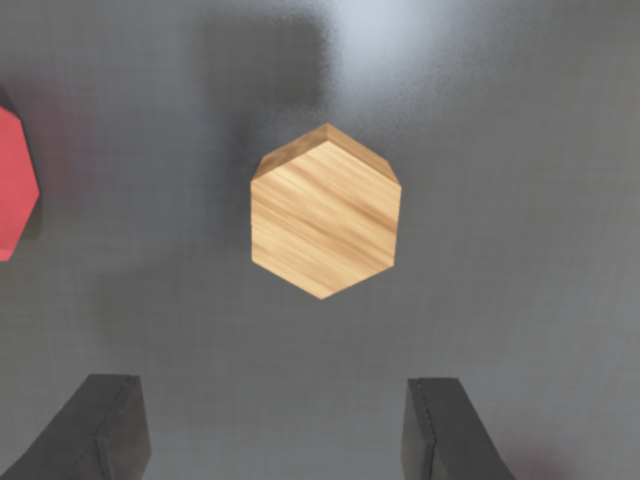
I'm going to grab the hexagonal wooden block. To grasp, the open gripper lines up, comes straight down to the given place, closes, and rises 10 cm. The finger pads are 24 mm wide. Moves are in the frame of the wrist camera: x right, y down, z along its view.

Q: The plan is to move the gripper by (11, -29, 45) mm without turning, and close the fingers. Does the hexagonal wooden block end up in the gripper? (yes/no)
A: no
